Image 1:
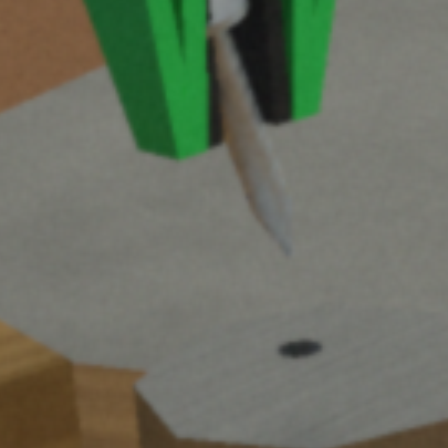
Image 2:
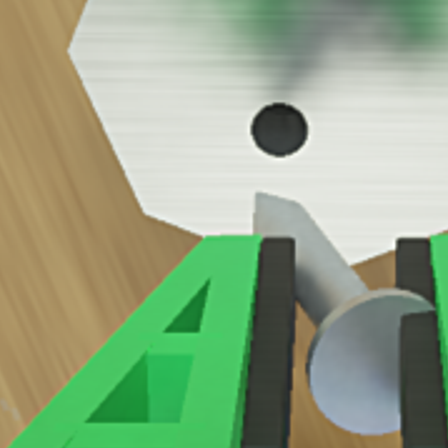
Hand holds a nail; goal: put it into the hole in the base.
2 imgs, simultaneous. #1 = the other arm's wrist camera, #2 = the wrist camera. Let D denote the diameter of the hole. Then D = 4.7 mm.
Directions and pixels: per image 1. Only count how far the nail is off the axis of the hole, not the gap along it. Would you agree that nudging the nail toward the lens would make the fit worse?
No

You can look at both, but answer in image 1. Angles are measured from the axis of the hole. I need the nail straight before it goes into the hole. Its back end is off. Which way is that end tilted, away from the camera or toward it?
Toward the camera.

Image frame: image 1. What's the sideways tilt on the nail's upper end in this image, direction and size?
Left, 13.0°

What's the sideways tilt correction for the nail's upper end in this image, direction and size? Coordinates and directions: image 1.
Right, 13.0°
